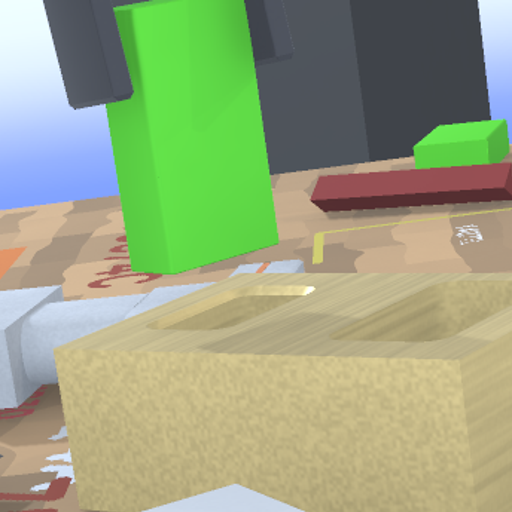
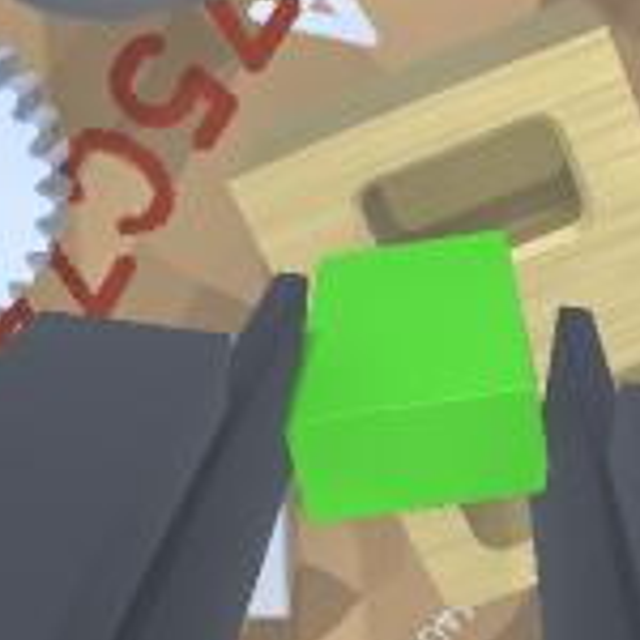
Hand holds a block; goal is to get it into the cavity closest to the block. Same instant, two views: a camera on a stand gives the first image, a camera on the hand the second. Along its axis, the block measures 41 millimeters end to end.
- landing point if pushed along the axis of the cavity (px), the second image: (418, 254)
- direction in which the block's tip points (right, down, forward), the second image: [-0.06, -0.37, 0.93]
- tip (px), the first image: (206, 257)
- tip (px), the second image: (418, 284)
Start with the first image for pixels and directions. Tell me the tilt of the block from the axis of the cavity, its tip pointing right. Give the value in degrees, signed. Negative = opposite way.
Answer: 0
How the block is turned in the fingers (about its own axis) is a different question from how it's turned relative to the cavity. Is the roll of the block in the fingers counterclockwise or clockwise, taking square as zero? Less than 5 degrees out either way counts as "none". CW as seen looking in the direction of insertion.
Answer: counterclockwise
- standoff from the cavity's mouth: 10.4 mm
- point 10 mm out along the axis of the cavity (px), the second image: (476, 235)
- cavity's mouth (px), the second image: (472, 208)
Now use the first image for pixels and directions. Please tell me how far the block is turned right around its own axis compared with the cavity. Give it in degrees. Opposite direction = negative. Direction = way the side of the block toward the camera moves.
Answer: -14
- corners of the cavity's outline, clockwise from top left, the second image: (352, 196), (549, 116), (591, 221), (399, 297)
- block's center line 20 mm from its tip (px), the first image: (187, 133)
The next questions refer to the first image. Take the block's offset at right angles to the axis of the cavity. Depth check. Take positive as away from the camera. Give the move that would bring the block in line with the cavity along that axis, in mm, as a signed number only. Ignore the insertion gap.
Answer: +8.7
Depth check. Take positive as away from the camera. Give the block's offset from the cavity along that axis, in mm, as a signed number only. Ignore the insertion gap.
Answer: -8.7
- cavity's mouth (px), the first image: (232, 307)
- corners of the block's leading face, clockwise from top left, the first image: (129, 271), (237, 240), (281, 243), (173, 275)
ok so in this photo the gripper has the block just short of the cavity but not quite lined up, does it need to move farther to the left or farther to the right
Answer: farther to the right
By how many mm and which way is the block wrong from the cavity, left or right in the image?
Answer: 3.0 mm left
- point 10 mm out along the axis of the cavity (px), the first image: (223, 248)
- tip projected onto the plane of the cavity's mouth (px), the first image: (215, 320)
